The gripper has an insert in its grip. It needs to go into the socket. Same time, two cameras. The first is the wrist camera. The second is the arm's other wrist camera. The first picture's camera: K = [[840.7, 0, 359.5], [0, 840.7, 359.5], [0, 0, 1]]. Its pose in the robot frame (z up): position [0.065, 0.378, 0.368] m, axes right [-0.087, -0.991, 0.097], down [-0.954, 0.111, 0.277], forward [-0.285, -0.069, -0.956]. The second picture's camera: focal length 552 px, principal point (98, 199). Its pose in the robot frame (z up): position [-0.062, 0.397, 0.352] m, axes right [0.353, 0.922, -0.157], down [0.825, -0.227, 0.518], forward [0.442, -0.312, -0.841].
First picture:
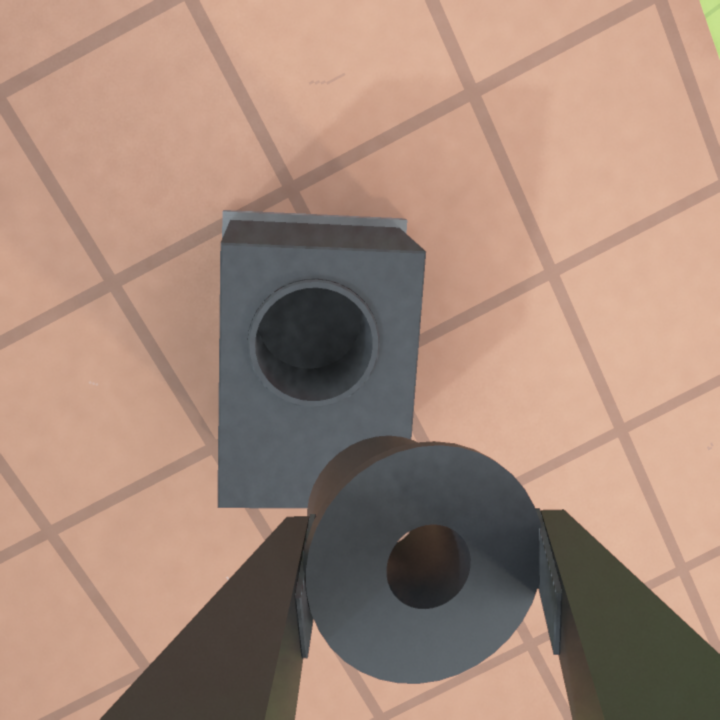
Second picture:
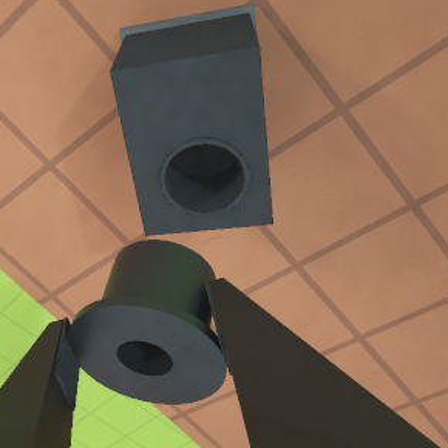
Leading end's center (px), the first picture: (383, 511)
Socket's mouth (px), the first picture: (314, 345)
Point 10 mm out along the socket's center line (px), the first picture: (316, 358)
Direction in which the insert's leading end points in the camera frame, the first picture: [-0.24, -0.15, 0.96]
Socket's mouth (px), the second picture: (204, 179)
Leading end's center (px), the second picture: (163, 277)
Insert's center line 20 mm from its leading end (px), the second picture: (145, 355)
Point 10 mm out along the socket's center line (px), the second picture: (204, 196)
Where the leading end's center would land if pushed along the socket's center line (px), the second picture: (174, 156)
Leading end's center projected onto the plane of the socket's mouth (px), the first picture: (349, 388)
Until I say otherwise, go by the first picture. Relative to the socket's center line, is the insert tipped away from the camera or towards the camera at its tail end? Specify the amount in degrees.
Towards, 5°
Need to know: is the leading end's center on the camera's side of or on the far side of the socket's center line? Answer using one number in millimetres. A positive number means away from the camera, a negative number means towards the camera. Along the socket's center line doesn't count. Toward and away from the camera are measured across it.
11
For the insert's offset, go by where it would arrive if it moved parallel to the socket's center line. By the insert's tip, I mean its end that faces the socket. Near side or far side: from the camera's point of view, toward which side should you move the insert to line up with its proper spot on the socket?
Near side
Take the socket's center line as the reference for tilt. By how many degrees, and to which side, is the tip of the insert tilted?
10° to the left
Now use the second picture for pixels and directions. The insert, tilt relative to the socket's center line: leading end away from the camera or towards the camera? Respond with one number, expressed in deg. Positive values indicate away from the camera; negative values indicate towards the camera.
-9
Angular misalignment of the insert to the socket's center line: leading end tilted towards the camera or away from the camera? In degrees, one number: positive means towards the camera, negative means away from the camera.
9
